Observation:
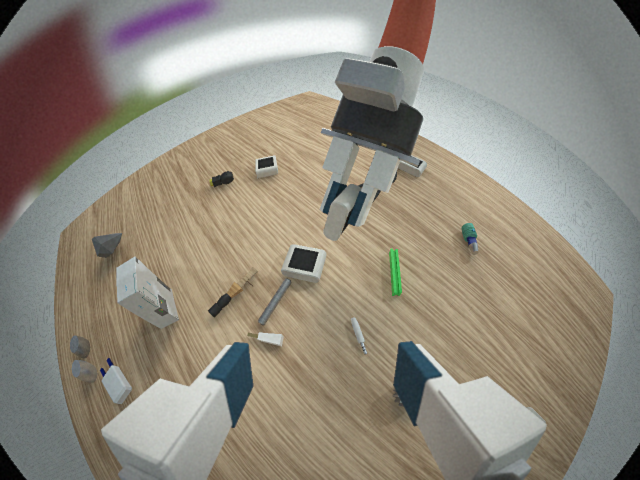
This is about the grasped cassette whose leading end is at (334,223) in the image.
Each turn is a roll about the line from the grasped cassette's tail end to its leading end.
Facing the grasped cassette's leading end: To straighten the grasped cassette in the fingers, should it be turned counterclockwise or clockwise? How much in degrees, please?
Counterclockwise, 6°
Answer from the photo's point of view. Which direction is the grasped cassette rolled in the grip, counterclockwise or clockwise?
Clockwise
